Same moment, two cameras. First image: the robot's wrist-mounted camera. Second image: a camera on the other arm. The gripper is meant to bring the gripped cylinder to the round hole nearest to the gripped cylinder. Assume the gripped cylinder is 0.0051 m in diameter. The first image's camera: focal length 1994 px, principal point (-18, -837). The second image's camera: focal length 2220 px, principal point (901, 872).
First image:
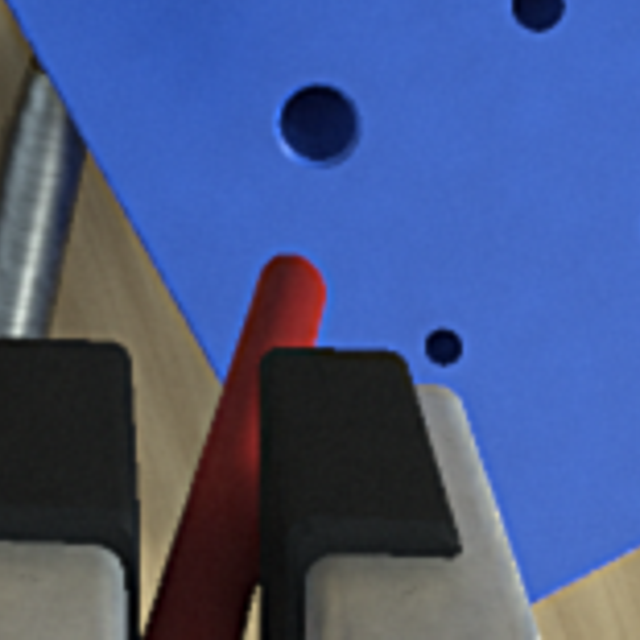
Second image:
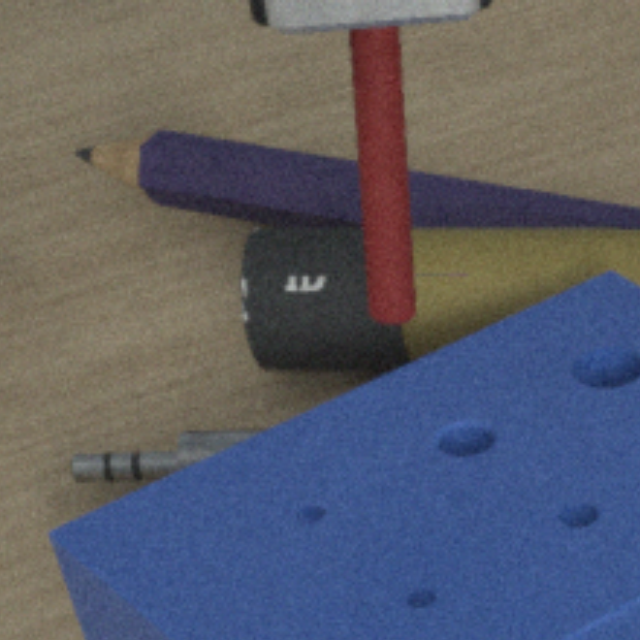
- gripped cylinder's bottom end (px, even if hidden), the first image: (292, 285)
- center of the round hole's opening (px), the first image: (318, 125)
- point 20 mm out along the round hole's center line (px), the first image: (352, 258)
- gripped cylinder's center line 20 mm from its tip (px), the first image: (257, 411)
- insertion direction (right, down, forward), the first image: [0.04, 0.00, 1.00]
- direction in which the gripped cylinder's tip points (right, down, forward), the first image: [0.27, 0.12, 0.96]
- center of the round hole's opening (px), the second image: (465, 437)
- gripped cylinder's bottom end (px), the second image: (393, 319)
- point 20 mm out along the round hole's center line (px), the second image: (438, 280)
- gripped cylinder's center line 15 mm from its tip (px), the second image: (384, 180)
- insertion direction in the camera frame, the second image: [0.01, 0.70, 0.71]
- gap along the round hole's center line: 14.0 mm
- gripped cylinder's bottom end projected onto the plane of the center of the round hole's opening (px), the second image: (414, 427)
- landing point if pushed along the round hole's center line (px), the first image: (274, 191)
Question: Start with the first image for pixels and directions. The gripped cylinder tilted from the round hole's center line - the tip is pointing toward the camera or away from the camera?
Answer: away
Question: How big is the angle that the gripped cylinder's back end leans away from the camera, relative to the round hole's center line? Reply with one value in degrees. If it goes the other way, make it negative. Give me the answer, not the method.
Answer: -10
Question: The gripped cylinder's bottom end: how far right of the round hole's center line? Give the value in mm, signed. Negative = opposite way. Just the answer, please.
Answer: -4.7
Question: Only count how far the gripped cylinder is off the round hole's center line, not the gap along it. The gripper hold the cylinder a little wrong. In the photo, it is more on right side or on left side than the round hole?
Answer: Left side
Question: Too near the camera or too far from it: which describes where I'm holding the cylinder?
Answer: Too far from it.
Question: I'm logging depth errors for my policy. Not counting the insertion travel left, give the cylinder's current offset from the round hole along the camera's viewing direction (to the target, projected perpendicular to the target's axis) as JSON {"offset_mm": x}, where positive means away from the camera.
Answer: {"offset_mm": 4.5}
